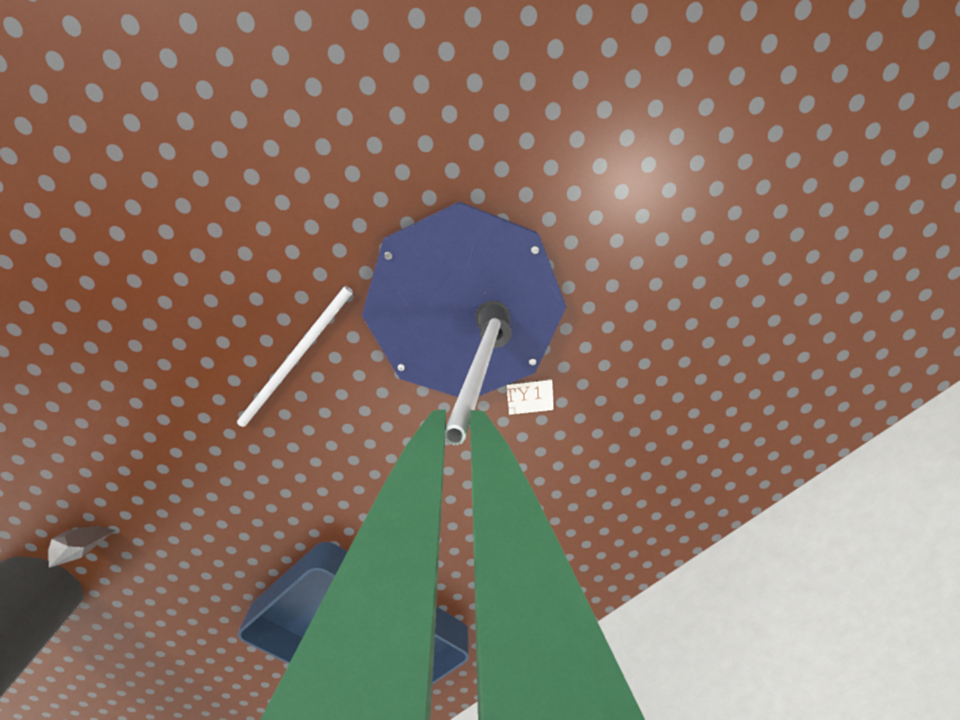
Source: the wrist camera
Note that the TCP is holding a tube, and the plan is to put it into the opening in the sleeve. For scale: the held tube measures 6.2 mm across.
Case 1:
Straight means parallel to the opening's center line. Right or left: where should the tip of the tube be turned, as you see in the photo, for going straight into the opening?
left
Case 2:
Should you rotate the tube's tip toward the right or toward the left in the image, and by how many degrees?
Toward the left, 7.6°
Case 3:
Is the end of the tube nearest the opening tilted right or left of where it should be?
right
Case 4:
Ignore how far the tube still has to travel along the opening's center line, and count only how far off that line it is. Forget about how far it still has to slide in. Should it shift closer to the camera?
No
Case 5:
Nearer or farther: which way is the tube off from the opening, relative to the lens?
Nearer
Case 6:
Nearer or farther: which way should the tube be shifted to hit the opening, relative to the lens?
Farther
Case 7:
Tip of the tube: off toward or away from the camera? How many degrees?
Away, 7.6°
